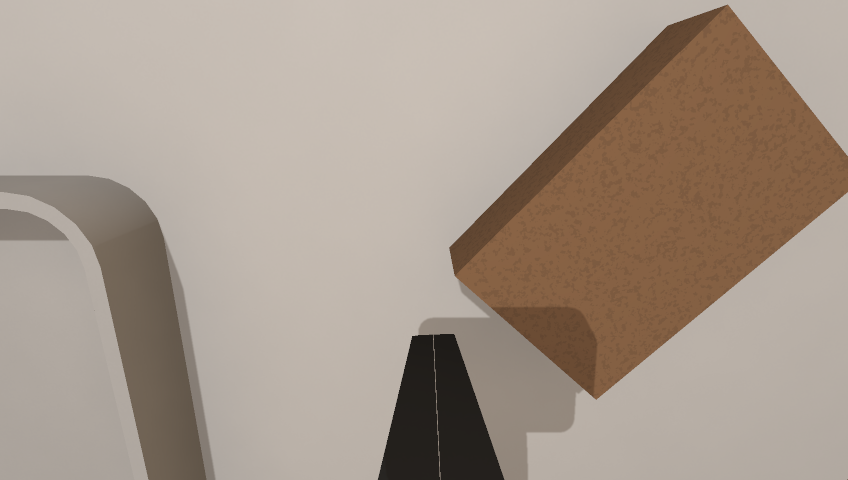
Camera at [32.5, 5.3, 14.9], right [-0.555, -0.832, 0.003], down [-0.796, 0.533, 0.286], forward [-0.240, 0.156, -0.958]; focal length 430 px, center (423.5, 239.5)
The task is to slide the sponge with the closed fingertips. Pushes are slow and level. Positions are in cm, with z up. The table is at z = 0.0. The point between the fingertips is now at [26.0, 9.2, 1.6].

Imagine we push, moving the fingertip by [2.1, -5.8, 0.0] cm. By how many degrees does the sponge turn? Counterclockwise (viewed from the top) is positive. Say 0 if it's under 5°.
-19

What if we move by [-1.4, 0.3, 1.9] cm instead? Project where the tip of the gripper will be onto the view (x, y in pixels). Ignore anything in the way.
[449, 408]

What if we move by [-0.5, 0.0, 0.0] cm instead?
[441, 350]

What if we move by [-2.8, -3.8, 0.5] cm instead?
[573, 354]
